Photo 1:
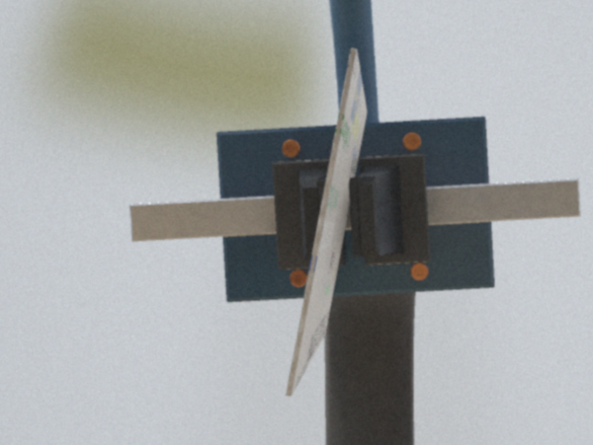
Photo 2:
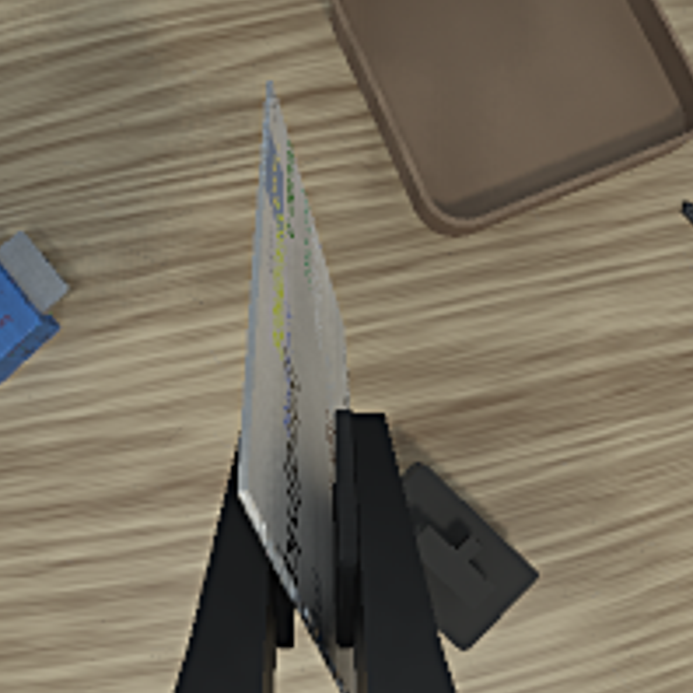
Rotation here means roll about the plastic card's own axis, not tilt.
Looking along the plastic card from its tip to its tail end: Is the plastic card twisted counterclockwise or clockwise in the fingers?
clockwise
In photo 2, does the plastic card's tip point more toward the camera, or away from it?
away
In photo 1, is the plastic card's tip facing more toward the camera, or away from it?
toward
